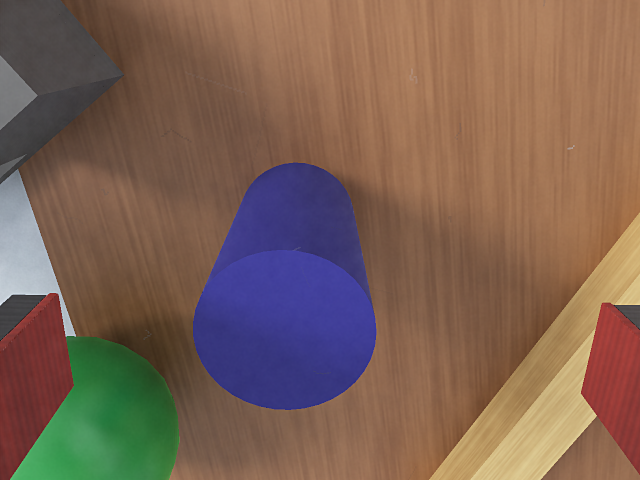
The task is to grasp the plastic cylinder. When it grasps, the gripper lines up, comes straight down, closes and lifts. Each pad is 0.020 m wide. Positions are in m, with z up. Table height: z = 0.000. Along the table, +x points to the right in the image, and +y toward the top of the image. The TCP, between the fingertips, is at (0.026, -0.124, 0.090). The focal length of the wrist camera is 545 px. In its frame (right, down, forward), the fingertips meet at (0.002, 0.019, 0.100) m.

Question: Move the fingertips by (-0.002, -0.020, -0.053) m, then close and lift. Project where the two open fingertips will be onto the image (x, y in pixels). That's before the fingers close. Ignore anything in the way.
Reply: (152, 304) and (486, 309)

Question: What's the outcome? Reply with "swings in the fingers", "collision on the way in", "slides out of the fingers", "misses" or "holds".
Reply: holds

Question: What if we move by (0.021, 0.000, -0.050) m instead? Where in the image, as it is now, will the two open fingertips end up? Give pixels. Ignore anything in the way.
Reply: (226, 240) and (582, 247)

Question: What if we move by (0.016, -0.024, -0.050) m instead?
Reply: (213, 320) and (548, 325)

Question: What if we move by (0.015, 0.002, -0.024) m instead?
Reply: (177, 275) and (606, 282)

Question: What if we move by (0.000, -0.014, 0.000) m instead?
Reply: (79, 404) and (576, 412)
